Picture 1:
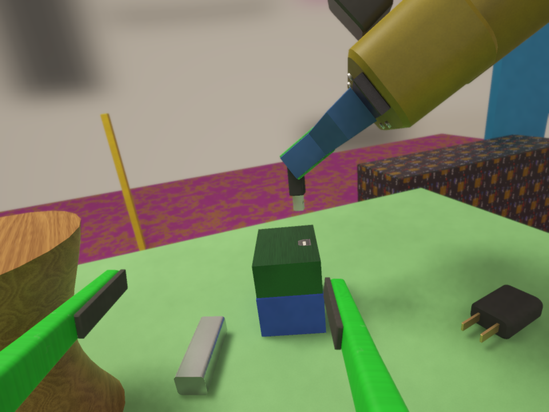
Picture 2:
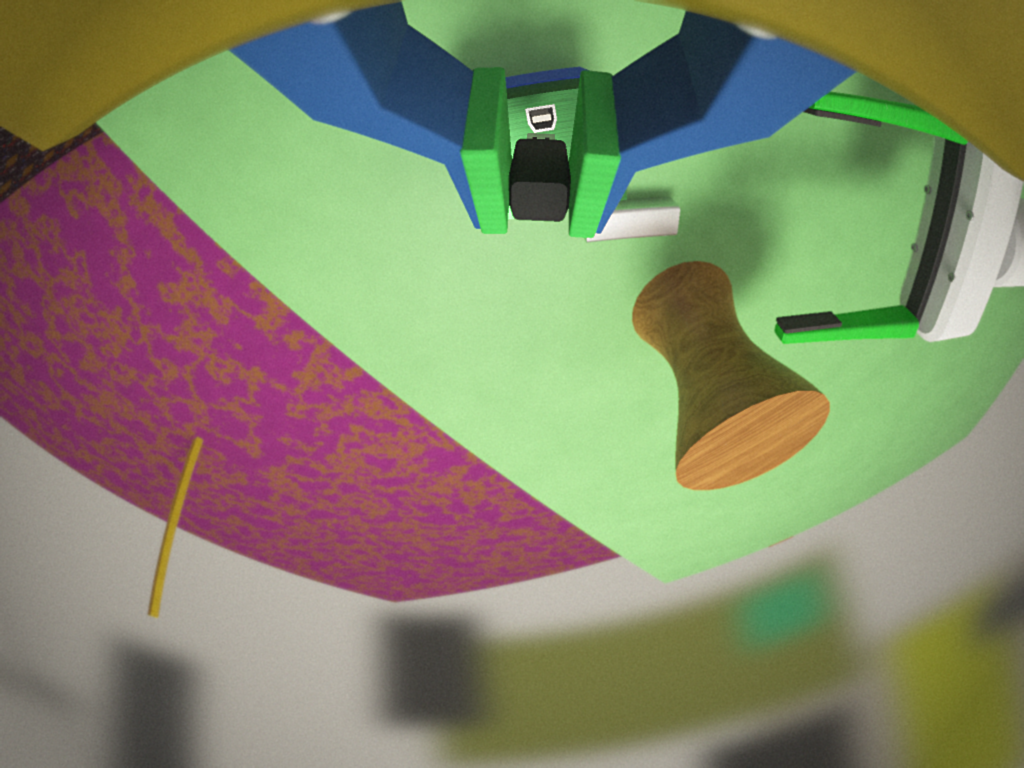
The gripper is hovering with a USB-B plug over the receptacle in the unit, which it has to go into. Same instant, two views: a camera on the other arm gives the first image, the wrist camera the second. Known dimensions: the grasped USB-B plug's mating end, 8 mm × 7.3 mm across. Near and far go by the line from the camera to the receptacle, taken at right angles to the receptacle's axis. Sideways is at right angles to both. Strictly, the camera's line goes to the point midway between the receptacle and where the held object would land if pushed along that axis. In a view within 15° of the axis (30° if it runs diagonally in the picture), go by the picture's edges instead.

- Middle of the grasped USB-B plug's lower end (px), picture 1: [299, 209]
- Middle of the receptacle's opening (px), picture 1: [304, 242]
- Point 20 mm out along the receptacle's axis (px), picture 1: [302, 218]
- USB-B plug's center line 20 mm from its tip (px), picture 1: [296, 183]
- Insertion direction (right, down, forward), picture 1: [0.11, 0.93, 0.35]
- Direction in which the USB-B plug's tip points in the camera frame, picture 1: [0.09, 0.98, 0.20]
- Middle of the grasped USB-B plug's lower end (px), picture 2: [540, 144]
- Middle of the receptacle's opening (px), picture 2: [542, 118]
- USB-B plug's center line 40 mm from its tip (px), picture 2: [539, 197]
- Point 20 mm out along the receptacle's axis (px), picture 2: [552, 132]
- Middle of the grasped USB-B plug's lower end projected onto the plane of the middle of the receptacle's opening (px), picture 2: [529, 125]
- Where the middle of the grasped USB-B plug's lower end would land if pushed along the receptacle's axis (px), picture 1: [301, 239]
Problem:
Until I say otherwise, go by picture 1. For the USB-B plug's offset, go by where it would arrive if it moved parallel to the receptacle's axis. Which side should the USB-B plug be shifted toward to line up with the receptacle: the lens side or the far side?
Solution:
the lens side
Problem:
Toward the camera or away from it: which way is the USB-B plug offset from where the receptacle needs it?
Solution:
Away
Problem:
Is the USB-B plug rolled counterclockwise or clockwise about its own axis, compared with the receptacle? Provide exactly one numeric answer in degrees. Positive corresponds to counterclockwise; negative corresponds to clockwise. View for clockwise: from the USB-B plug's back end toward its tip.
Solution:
-10
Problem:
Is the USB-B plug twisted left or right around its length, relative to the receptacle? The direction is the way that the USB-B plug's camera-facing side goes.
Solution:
Left
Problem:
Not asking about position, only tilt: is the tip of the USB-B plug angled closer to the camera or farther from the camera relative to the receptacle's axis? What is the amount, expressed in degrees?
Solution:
Closer, 9 degrees
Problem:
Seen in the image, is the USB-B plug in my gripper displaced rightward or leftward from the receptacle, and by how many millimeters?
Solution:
Leftward, 2 mm
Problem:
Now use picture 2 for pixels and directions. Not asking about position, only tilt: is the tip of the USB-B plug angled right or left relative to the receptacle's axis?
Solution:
Right
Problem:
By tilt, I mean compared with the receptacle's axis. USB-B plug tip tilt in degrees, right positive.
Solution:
8
